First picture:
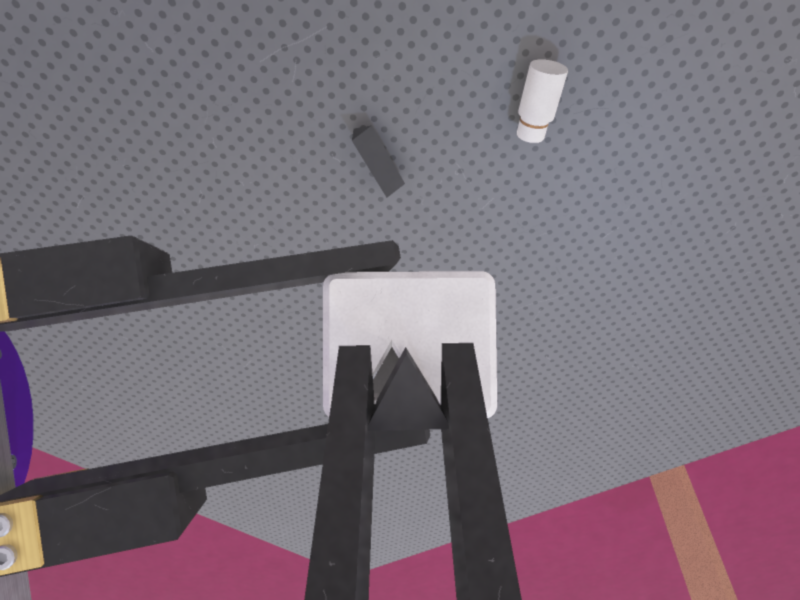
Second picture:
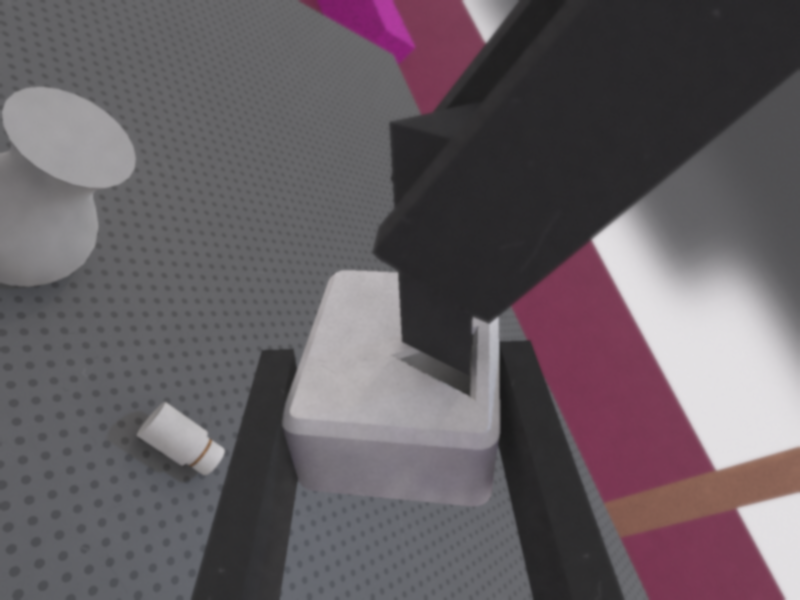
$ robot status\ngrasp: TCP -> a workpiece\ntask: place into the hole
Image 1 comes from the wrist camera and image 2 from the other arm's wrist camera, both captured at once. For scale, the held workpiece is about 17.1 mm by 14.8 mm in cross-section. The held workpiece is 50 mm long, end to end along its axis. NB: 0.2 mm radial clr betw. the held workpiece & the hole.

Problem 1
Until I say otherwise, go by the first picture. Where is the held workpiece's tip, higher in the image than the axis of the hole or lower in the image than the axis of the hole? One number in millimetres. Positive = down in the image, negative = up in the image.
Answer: -0.5
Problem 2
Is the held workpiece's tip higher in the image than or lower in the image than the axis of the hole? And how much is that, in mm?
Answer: Higher, 0.5 mm
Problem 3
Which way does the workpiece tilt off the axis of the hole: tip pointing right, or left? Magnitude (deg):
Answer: 0 deg
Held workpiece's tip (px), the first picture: (406, 380)
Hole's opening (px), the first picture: (392, 382)
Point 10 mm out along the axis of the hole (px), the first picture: (391, 386)
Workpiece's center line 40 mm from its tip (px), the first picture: (407, 398)
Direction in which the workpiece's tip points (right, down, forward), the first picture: [0.01, 0.05, 1.00]
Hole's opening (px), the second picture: (447, 359)
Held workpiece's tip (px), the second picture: (446, 344)
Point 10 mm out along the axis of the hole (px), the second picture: (448, 324)
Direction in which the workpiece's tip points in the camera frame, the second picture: [0.04, 0.75, 0.66]
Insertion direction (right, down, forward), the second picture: [0.04, 0.75, 0.66]
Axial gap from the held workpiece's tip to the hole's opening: 0.2 mm
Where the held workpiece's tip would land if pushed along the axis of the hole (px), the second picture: (446, 344)
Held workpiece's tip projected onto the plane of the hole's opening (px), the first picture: (406, 380)
